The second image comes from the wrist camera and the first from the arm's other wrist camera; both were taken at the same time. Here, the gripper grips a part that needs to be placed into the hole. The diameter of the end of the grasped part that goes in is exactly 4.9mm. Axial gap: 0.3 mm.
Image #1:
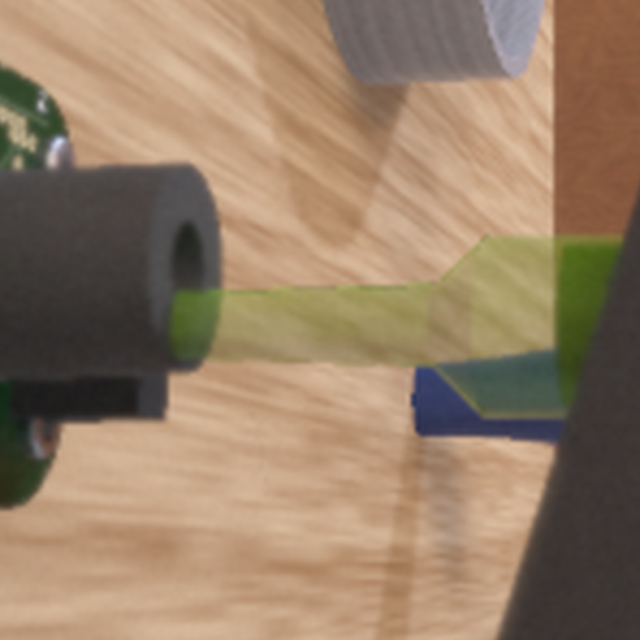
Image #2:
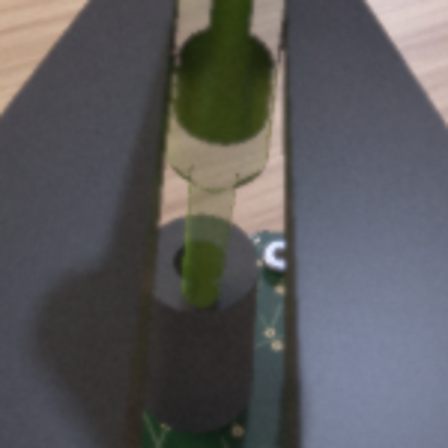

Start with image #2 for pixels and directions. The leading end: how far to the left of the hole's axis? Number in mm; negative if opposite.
-0.3

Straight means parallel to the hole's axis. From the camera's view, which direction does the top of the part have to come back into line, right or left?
Left

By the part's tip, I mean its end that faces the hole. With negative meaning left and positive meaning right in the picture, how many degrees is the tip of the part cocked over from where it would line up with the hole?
-3.3°

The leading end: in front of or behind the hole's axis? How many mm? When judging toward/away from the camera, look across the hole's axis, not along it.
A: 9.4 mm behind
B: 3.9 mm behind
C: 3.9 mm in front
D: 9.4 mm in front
C

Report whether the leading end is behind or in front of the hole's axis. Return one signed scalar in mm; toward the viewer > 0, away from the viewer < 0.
3.9
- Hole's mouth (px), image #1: (188, 267)
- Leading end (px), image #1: (180, 325)
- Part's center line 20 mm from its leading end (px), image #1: (522, 325)
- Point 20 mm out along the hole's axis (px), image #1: (520, 255)
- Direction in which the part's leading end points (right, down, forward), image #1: [-1.00, 0.00, 0.01]
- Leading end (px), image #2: (201, 290)
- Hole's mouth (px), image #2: (199, 261)
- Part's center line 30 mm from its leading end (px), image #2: (227, 45)
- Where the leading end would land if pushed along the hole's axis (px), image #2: (201, 293)
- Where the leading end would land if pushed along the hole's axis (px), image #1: (176, 325)

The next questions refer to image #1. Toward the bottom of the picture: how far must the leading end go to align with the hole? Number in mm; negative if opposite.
-3.4

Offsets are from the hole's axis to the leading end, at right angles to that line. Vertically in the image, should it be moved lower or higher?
Higher
